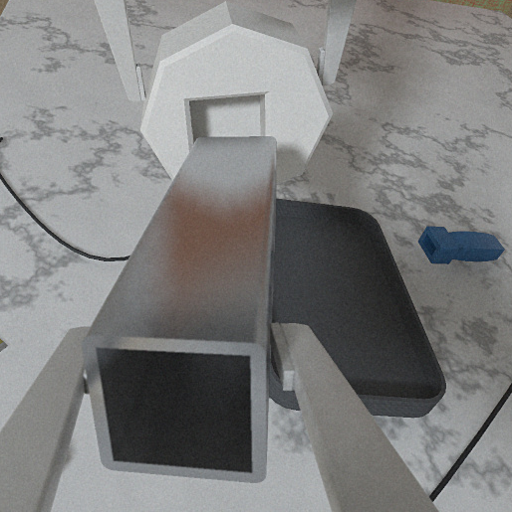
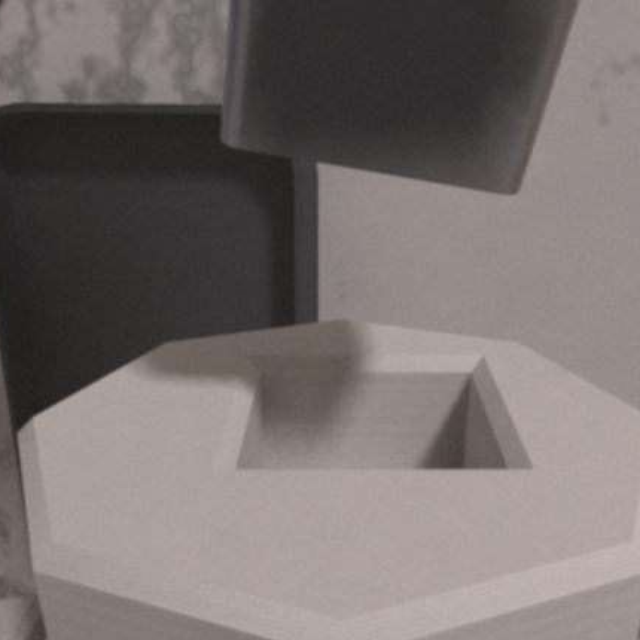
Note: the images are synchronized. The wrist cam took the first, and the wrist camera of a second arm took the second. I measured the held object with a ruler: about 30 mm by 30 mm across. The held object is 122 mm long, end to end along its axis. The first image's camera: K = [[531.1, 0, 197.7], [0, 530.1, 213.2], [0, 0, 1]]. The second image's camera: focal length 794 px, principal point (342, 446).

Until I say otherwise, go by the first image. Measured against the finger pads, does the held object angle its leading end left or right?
Right
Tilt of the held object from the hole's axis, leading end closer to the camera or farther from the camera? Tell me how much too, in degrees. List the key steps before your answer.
Leading end at (236, 175)
50 mm back along its center line: (222, 231)
If it were straight, that would be at (251, 261)
The difference has a component of 30.7 px closer to the camera
At about 2.61 px/mm, that's 30.7 / 2.61 = 11.8 mm
Its back end leans asin(11.8 / 50) = 14° that way, so its leading end points farther from the camera
Answer: 14 degrees farther
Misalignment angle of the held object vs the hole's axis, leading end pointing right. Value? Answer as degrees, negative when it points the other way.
8
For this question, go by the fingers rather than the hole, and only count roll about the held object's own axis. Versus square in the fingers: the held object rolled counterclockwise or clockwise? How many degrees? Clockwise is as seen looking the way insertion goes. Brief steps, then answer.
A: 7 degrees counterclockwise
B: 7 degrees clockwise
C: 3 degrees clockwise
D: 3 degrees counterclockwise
Across its leading end, its midline runs from (197, 175) to (276, 175)
Square in the fingers, that would run from (197, 173) to (276, 177)
So it's rolled about 3° counterclockwise
Answer: D
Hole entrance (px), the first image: (229, 134)
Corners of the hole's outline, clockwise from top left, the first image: (189, 102), (265, 96), (266, 162), (195, 168)
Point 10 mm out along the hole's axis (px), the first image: (230, 145)
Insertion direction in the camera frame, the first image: [-0.03, -0.58, 0.81]
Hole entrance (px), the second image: (368, 403)
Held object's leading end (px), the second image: (372, 121)
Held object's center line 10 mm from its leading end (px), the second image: (390, 22)
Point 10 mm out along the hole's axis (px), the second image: (369, 330)
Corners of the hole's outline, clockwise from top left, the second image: (258, 359), (472, 359), (512, 461), (232, 461)
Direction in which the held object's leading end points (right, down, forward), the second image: [-0.16, 0.75, 0.64]
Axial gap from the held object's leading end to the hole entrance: 34.3 mm
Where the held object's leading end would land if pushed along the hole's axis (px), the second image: (368, 403)
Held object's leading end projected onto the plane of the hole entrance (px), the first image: (229, 133)
